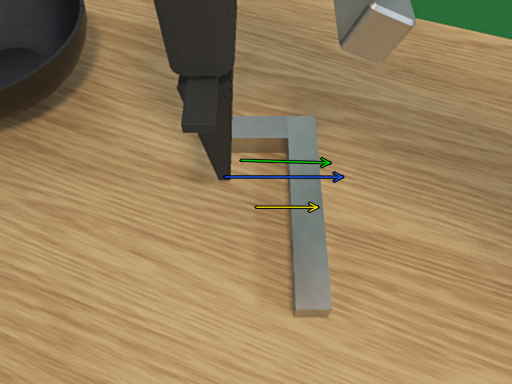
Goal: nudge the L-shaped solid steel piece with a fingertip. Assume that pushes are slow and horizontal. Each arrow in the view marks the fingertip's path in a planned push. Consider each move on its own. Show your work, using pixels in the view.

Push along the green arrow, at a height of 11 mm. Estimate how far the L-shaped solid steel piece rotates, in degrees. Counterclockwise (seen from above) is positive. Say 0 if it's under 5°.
Center of mass: [292, 186]
Path: [240, 160] to [329, 162]
Looking along the push, its line passes 20 mm left of the center of mass.
Pushing on the left turns it clockwise.
Answer: -21

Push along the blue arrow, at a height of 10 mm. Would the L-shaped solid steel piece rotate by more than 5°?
Center of mass: [292, 186]
Path: [224, 176] to [342, 177]
Looking along the push, its line passes 8 mm left of the center of mass.
Pushing on the left turns it clockwise.
Answer: Yes
